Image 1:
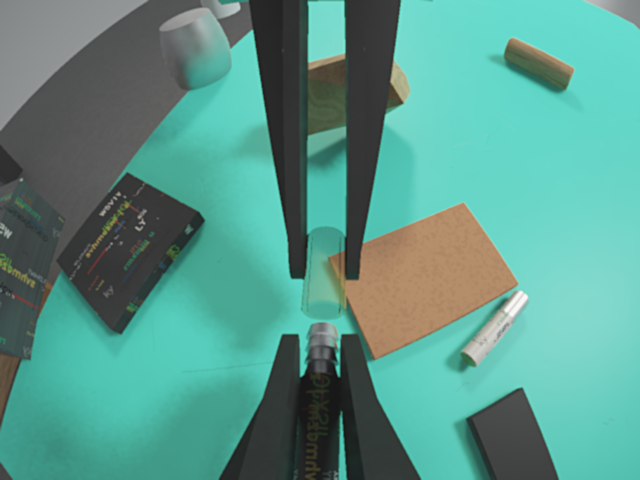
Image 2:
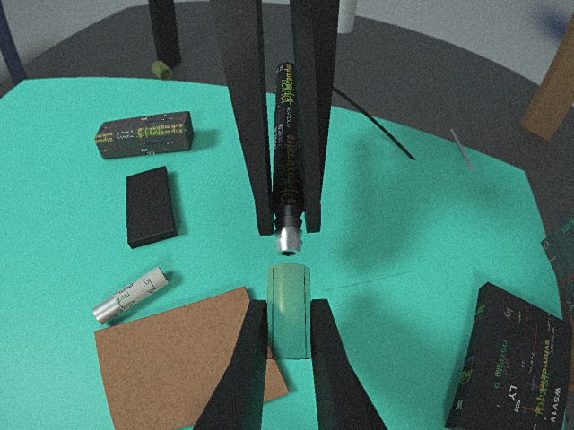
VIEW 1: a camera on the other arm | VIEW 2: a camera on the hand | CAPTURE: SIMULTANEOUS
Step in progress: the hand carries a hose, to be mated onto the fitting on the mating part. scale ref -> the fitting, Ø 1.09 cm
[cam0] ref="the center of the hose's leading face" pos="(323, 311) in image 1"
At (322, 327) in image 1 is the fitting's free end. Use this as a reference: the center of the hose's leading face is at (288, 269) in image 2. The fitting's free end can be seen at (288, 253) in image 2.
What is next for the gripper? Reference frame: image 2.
It's lined up and straight, so slide it straight on.
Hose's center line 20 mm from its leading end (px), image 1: (325, 263)
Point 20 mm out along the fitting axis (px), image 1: (324, 276)
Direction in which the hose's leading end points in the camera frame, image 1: [-0.04, 0.77, -0.64]
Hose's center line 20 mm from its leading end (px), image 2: (289, 325)
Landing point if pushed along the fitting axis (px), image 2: (288, 253)
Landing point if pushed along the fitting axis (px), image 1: (322, 327)
